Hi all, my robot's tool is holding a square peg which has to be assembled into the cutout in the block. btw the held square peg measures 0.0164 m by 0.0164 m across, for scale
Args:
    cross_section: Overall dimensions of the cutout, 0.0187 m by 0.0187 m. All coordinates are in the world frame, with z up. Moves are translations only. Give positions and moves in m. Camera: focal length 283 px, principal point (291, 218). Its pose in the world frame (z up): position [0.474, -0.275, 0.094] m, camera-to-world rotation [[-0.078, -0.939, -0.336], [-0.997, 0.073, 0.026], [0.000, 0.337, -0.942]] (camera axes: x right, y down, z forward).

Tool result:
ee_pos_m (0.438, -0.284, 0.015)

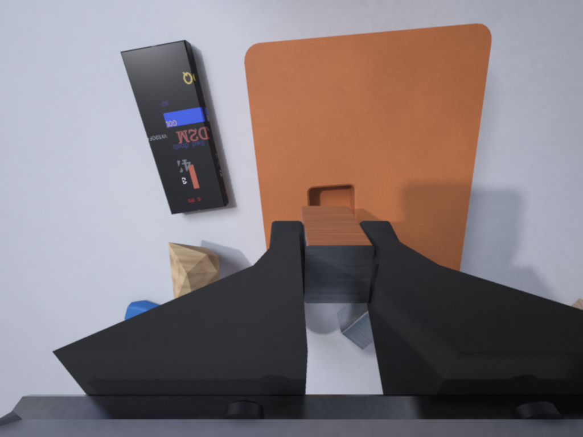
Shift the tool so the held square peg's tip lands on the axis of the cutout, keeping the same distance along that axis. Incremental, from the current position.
(0.000, -0.006, 0.000)
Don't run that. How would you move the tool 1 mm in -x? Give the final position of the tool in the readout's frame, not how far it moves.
(0.437, -0.284, 0.015)
